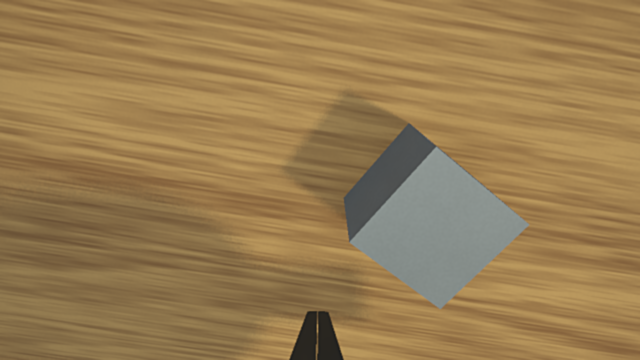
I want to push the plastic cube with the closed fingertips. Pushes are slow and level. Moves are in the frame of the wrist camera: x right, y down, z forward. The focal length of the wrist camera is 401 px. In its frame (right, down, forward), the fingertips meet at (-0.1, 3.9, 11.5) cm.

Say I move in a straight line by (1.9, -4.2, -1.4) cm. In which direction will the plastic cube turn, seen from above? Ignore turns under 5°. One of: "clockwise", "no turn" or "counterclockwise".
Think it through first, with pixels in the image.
The push goes from (317, 317) to (392, 170).
In the image, it goes mostly up.
The center of mass is at (423, 209). Projected to the push's height, it's at (420, 203).
The push's line passes left of the center of mass.
Pushing up, left of the center of mass, turns it clockwise.
Answer: clockwise
